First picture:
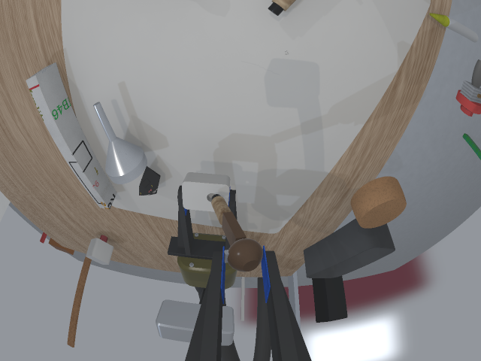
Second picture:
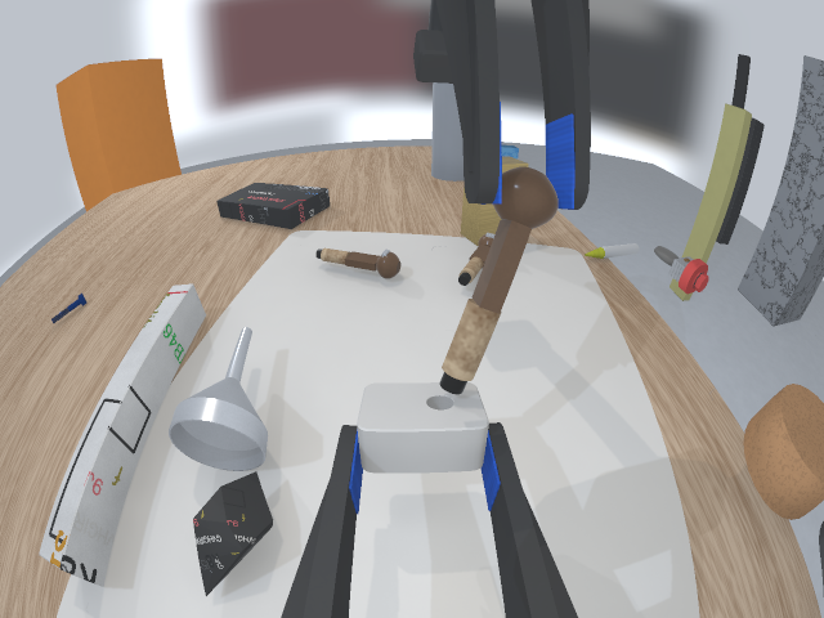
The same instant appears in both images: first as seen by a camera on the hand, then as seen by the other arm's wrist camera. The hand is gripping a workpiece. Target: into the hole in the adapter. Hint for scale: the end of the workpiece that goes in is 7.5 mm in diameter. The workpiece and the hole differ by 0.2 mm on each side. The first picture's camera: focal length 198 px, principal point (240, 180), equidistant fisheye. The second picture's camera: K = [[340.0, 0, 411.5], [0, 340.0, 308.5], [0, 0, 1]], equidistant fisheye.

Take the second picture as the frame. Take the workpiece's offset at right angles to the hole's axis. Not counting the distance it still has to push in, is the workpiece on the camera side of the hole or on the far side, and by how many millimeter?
On the far side, 2.7 mm.

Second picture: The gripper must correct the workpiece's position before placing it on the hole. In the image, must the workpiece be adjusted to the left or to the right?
To the left

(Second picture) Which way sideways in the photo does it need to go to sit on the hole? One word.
left

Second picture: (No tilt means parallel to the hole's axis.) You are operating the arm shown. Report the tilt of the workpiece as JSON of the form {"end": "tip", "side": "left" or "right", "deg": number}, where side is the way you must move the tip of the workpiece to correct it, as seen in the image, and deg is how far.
{"end": "tip", "side": "right", "deg": 18.6}

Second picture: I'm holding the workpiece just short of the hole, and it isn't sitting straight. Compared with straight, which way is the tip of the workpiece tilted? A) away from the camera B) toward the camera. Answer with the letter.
B
